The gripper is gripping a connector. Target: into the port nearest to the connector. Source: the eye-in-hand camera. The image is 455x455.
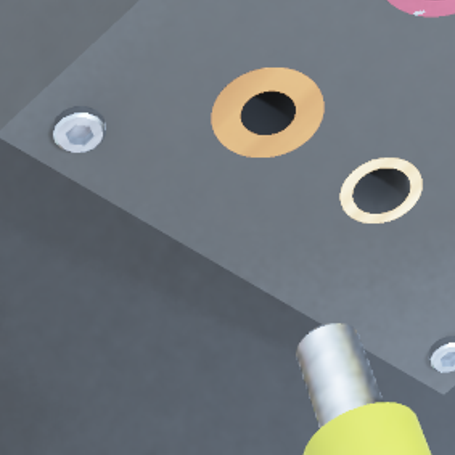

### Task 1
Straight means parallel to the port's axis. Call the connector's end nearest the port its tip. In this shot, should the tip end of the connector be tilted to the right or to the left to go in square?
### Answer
It should be tilted to the right.
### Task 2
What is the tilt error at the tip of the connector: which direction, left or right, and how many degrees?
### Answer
Left, 4°
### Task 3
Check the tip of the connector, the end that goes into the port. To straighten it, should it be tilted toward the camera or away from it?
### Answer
Away from it
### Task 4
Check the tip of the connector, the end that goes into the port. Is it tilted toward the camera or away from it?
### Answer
Toward the camera
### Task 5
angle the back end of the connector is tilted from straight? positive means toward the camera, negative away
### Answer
-7°
